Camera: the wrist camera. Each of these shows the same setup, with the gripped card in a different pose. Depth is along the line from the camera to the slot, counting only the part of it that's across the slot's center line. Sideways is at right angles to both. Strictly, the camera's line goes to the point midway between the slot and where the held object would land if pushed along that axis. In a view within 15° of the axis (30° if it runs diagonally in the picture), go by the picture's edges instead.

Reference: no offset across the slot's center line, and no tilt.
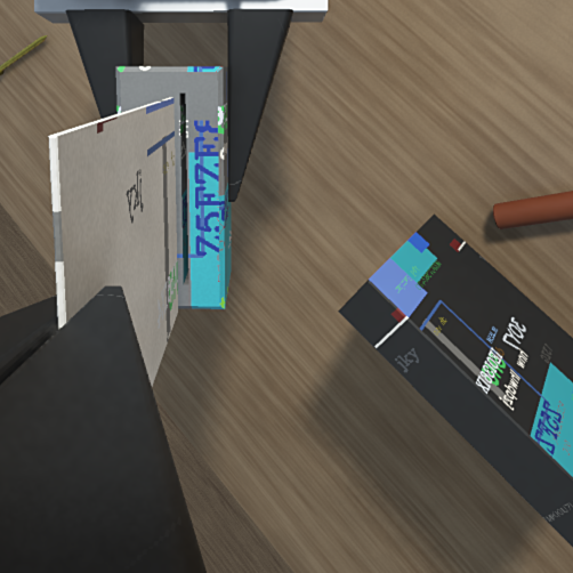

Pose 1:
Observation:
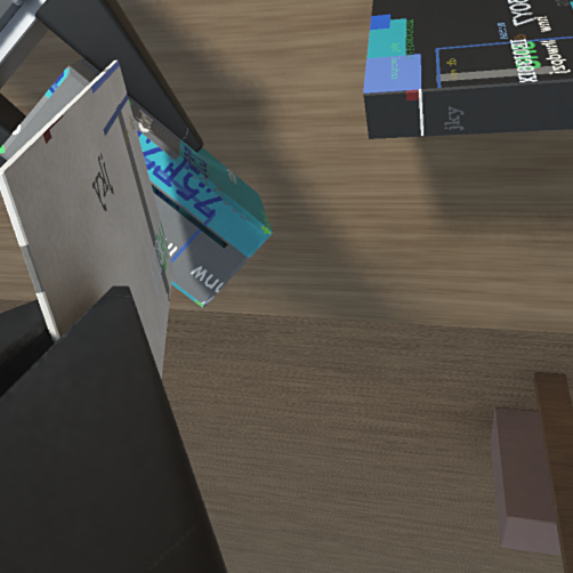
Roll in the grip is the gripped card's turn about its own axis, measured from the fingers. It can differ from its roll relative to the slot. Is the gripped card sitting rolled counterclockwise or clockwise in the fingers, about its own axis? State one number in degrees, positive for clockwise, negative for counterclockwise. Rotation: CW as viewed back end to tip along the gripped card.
-11
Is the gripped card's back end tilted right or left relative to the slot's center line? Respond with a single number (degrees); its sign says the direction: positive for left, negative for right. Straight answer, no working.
1
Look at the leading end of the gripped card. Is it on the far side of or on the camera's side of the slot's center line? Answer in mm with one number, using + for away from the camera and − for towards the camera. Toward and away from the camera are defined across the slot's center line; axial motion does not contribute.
-7
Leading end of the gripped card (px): (145, 169)
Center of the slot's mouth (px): (147, 184)
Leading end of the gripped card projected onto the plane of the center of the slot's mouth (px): (148, 158)

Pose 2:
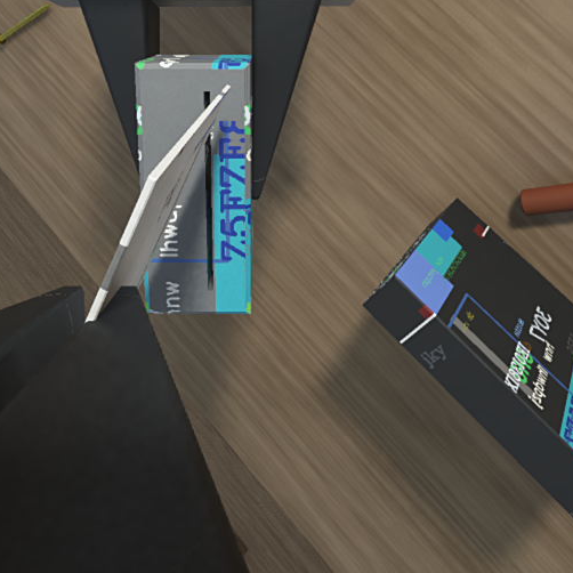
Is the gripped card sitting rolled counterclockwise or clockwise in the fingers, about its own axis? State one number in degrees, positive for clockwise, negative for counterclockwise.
25
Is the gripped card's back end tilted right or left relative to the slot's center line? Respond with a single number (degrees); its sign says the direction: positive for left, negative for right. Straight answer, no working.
2
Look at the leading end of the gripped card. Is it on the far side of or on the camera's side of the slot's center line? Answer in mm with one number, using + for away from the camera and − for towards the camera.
-3
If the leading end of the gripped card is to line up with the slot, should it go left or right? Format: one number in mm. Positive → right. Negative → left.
7
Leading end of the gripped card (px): (183, 185)
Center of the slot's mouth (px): (208, 194)
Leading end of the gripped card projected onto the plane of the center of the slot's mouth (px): (189, 174)

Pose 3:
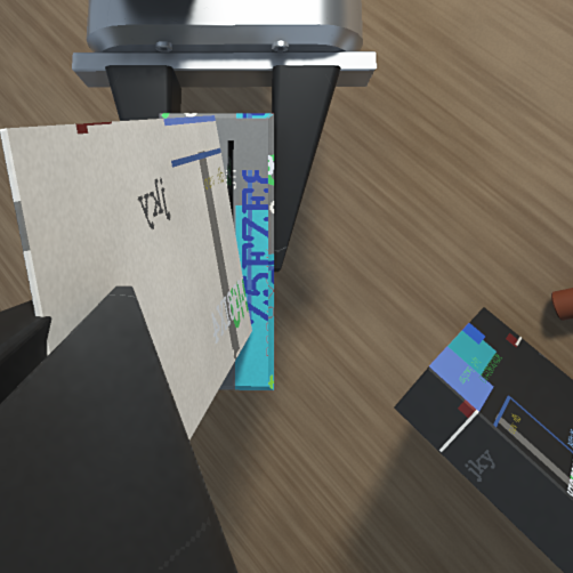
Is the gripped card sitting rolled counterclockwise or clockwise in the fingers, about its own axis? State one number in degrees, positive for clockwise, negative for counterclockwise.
-10
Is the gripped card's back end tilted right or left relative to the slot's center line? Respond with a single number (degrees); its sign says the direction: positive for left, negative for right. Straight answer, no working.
11
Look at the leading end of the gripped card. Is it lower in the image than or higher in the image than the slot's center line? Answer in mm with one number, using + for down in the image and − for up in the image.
-6
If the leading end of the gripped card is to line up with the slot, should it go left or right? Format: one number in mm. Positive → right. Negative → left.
-1
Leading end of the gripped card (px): (231, 224)
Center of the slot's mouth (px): (230, 248)
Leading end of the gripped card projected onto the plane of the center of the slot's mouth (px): (232, 223)

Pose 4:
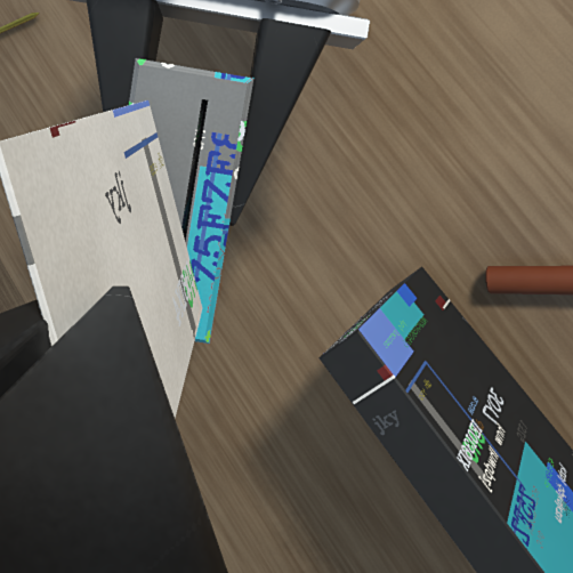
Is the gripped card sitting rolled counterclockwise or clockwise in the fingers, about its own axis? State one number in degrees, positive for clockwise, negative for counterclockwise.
-13
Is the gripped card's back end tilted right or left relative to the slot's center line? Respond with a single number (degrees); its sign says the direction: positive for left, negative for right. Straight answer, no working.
3
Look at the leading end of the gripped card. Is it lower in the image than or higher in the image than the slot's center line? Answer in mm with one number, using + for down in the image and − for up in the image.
-1
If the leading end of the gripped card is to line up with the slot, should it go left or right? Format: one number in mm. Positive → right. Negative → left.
3
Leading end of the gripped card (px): (174, 207)
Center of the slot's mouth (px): (187, 207)
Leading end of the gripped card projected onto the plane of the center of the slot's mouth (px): (175, 205)

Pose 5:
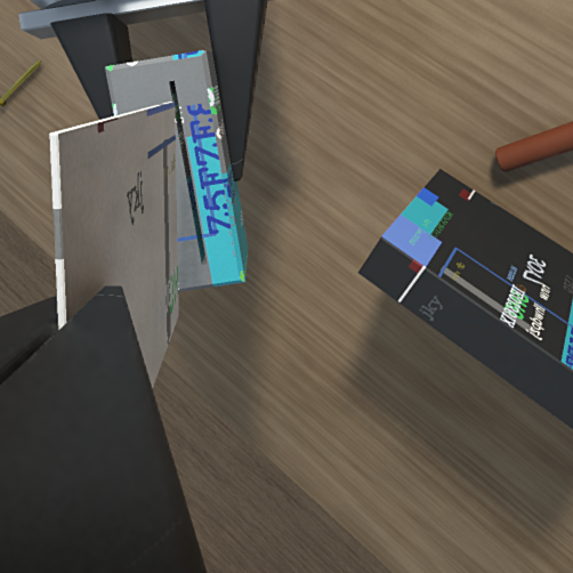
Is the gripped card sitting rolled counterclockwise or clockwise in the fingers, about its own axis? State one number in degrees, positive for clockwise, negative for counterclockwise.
0
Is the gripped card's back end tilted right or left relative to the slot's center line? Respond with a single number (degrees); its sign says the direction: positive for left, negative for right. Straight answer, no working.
0
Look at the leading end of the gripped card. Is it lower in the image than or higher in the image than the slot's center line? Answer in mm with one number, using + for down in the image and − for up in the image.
4
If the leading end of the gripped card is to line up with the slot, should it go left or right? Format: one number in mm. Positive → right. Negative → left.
0
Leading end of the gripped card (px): (175, 210)
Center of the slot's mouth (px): (188, 174)
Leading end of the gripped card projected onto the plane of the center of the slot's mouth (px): (188, 189)

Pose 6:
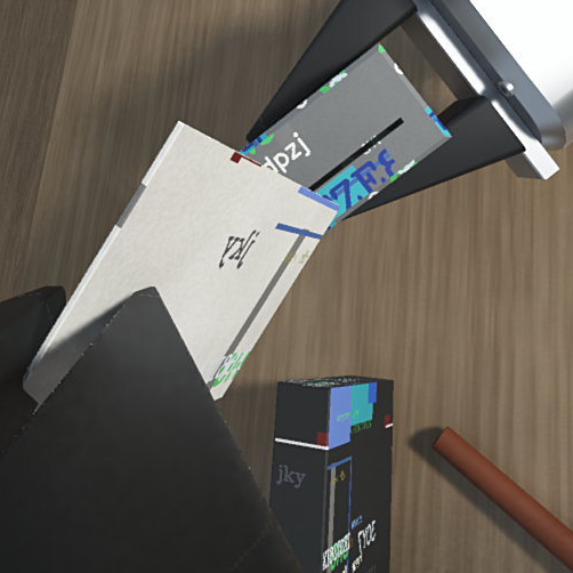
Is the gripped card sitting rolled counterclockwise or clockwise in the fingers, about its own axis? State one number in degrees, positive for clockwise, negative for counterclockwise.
34
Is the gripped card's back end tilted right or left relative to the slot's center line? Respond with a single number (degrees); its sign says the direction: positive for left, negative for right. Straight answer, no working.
16
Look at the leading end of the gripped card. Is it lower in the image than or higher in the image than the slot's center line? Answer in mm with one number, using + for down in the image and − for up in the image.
26
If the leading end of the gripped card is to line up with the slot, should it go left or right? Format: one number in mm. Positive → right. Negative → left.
8
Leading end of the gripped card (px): (279, 301)
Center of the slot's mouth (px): (314, 187)
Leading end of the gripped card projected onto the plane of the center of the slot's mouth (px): (280, 288)

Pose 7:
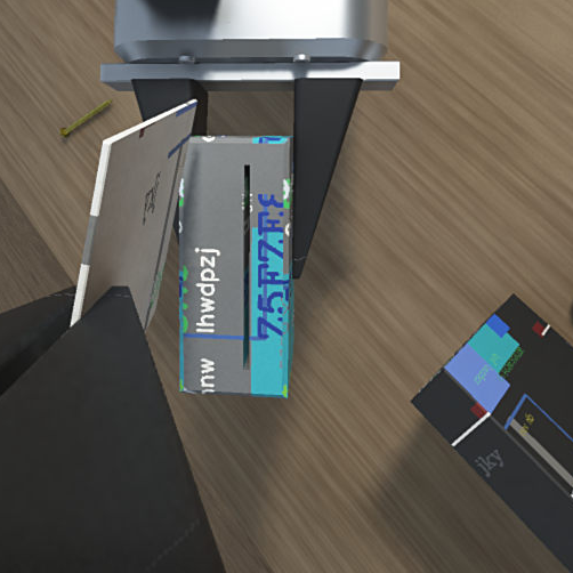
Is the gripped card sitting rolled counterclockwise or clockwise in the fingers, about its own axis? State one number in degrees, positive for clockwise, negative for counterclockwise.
12
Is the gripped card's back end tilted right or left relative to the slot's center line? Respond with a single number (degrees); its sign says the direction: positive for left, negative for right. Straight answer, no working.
-5
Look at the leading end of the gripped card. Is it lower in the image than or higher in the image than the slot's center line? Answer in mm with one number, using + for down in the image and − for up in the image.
-17
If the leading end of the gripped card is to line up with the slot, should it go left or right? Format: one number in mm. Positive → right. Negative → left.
17
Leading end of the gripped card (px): (174, 207)
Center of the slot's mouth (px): (246, 268)
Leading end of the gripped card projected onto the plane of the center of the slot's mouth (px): (184, 201)
